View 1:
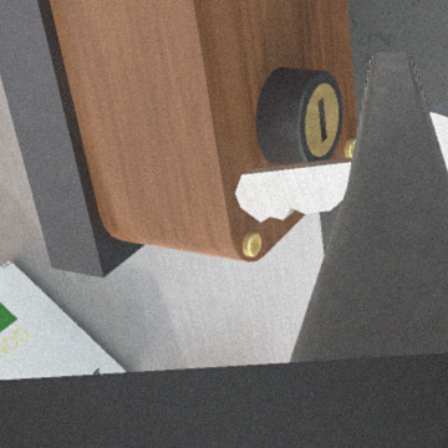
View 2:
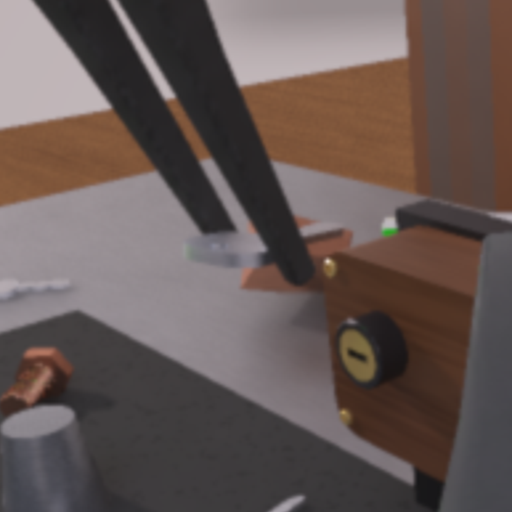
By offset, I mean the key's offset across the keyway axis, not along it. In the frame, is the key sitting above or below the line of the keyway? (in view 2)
Above
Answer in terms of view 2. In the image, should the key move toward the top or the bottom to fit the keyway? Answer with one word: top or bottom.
bottom
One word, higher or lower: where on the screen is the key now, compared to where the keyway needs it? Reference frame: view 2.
higher
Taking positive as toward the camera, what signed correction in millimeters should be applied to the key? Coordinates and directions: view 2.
-17 mm
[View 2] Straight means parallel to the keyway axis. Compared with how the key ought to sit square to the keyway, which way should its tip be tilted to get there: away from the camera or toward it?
Toward it
